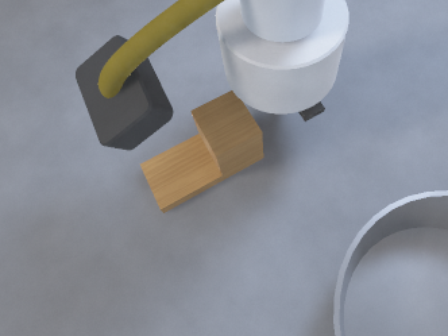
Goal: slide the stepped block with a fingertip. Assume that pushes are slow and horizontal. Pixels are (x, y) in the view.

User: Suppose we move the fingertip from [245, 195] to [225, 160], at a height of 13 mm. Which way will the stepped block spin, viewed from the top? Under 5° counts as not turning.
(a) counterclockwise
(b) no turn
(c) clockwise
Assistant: b
